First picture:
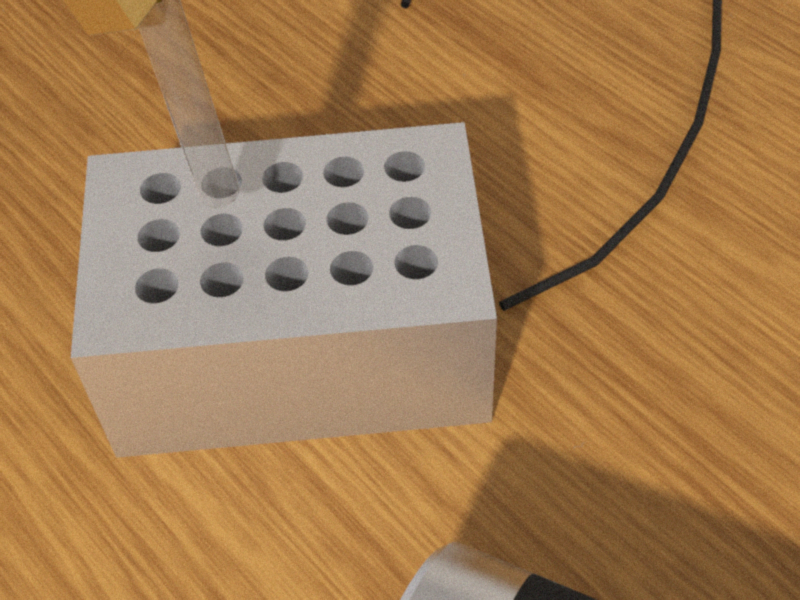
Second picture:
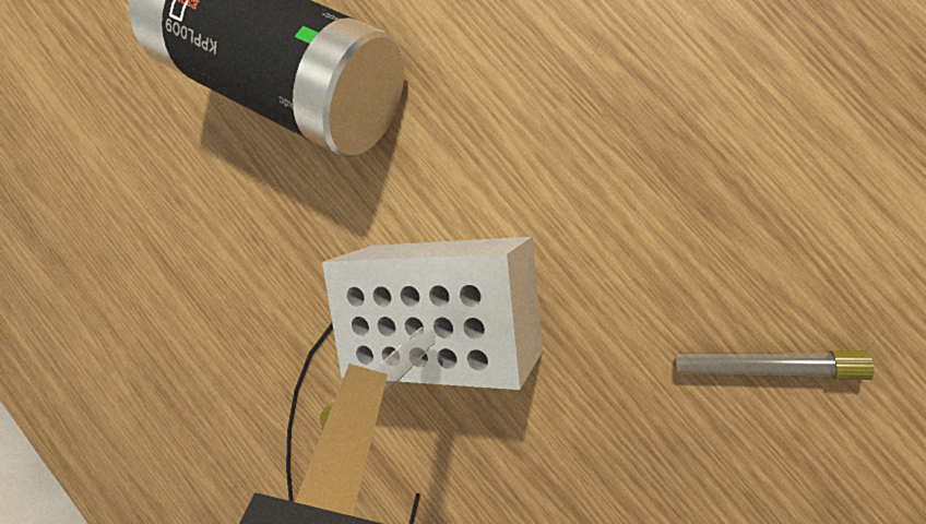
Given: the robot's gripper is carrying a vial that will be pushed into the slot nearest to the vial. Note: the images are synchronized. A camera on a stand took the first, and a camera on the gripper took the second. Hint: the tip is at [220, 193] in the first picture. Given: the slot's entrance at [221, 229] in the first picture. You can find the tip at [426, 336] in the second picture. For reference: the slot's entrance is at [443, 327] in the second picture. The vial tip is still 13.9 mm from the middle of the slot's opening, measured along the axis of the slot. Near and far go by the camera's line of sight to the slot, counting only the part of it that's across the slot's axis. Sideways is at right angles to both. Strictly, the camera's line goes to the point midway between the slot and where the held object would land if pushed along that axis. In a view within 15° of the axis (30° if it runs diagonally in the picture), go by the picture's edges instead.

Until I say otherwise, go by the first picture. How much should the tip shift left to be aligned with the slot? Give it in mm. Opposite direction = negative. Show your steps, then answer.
Tip at [220, 193], slot at [221, 229]
Gap along the axis ≈ 13.9 mm
Pushed straight in, it lands at [229, 231]
Its miss has a component of 6.6 px right
Scale that way ≈ 4.16 px/mm
Offset = 6.6 / 4.16 = 1.6 mm
Answer: 1.6

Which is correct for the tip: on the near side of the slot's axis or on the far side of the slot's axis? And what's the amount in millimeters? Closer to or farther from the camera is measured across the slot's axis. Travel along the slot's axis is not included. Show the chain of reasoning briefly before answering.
The first picture: tip at [220, 193], slot at [221, 229]
The second picture: tip at [426, 336], slot at [443, 327]
Let g be the gap along the axis, d the offset away from the first picture's camera, and s the offset to the right in the first picture
s ≈ 1.6 mm
In the first picture it looks 8.2 mm out along the axis: 0.65 g + 0.76 d = 8.2
In the second picture it looks -1.7 mm across the axis (down is positive): 0.9 d - 0.44 s = -1.7
Solving: g = 13.9 mm, d = -1.1 mm
Answer: near side, 1.1 mm

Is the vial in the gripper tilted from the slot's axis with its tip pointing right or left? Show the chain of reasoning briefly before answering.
Tip at [220, 193]
50 mm back along its center line: [164, 28]
If it were straight, that would be at [181, 28]
The difference has a component of 16.7 px left
At about 5.04 px/mm, that's 16.7 / 5.04 = 3.3 mm
Its rear end leans asin(3.3 / 50) = 4° that way, so its tip points right
Answer: right

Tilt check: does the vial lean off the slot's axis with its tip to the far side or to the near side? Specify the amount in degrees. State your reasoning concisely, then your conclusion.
If it were straight, the vial would be seen about 42° from end-on
It's seen about 44° from end-on
Its rear end leans 44 - 42 = 2° to the far side, so its tip points to the near side
Answer: near side, 2°
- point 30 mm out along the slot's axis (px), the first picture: [201, 144]
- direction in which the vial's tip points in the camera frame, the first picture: [0.11, 0.59, 0.80]
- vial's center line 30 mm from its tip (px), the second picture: [397, 364]
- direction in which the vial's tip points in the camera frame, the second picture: [0.30, -0.22, 0.93]
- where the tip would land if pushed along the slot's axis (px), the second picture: [439, 326]

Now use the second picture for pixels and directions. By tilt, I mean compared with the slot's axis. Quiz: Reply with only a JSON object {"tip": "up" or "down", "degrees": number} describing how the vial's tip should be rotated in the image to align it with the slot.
{"tip": "down", "degrees": 3}

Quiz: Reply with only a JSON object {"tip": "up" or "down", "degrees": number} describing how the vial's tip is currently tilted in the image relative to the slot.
{"tip": "up", "degrees": 3}
